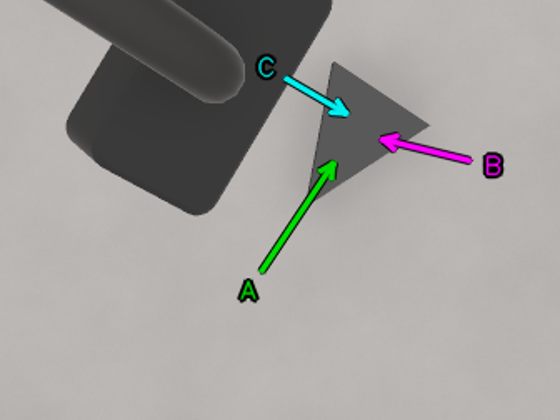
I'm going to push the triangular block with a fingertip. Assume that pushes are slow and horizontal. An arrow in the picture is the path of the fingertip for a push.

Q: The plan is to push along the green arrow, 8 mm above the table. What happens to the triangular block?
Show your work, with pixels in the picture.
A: The push goes from [261, 270] to [333, 163].
In the picture, it goes mostly up.
The center of mass is at [355, 131].
The push's line passes through the center of mass.
Pushing up, through the center of mass, slides it with almost no turn.
Answer: It slides along with almost no turn.
